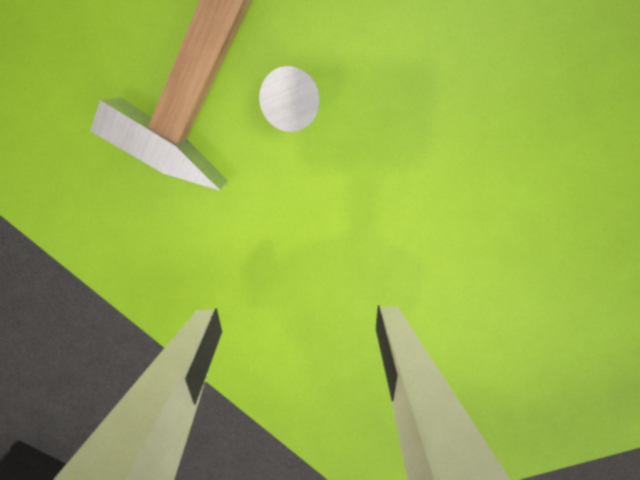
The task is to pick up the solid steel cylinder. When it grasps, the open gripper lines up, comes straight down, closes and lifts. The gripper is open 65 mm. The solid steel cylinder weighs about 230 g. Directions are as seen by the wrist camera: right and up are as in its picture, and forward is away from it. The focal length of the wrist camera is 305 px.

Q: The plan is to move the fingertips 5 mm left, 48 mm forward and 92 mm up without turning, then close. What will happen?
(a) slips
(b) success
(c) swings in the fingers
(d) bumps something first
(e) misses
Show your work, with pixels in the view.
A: Open fingertips: [239, 137] and [352, 134]
Their height above the table: 41 mm
Way in: clear.
Between the pads: nothing. They close 8 mm short of it.
Answer: e

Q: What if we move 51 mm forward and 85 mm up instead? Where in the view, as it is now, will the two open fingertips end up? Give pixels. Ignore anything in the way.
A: [248, 152] and [360, 150]

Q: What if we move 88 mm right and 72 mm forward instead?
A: [391, 291] and [491, 289]

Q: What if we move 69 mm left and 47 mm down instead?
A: [55, 434] and [211, 431]

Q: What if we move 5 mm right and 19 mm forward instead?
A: [242, 309] and [378, 306]

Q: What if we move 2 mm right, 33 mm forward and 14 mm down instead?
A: [244, 330] and [368, 328]

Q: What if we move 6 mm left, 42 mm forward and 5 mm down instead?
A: [233, 309] and [350, 307]

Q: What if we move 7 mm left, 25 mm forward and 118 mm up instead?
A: [223, 69] and [353, 67]
